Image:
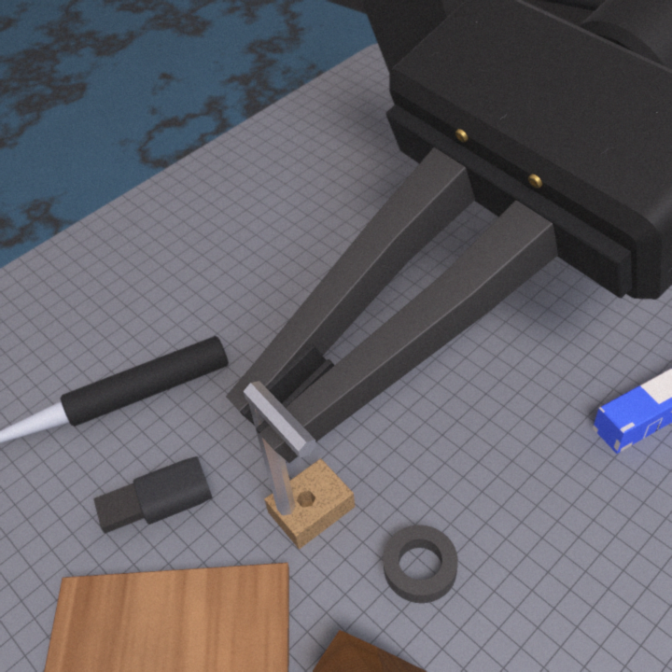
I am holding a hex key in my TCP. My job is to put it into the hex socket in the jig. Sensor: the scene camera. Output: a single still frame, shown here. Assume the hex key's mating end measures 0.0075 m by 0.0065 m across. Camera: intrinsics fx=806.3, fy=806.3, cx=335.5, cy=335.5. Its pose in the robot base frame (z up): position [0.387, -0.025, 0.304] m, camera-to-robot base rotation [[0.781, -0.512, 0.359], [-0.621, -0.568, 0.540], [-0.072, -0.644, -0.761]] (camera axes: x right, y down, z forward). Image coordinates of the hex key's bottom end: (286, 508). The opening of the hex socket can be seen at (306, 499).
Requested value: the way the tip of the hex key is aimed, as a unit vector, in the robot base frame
[0.00, 0.00, -1.00]

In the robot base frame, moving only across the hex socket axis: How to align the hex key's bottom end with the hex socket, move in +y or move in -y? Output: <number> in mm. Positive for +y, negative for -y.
0.1

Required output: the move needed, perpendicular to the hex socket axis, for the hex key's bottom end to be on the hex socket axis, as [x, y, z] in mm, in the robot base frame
[9.5, 0.1, 0.0]

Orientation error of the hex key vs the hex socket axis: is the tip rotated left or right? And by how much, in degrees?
0°

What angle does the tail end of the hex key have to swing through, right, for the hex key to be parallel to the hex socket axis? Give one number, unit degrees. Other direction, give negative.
0

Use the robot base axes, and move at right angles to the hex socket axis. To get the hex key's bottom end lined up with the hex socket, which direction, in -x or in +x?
+x

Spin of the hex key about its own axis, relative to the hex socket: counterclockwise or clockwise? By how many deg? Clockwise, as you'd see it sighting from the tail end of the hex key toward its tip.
0°

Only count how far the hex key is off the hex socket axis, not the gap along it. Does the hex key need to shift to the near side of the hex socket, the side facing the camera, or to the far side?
far

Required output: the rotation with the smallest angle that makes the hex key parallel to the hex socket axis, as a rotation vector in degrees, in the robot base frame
[0, 0, 0]
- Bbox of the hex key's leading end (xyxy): [278, 501, 293, 515]
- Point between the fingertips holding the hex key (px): (257, 429)
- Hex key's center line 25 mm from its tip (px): (278, 476)
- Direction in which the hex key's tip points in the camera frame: [0.07, 0.64, 0.76]
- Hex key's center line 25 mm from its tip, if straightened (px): (278, 476)
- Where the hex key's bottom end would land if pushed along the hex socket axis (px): (287, 513)
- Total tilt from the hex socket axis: 0°
